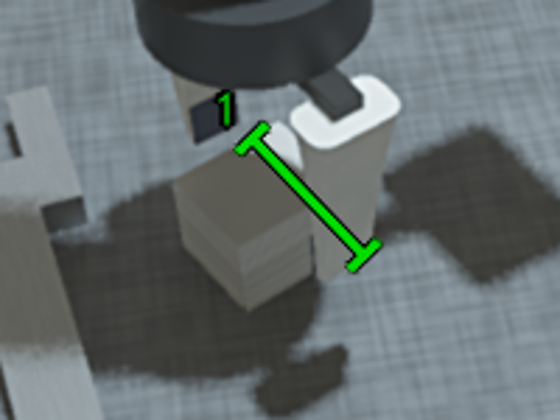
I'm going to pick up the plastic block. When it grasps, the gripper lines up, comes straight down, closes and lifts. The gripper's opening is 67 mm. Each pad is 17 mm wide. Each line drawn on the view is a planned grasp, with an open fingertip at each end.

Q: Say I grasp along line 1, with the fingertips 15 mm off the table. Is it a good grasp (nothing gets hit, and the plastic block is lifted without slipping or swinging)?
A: Yes
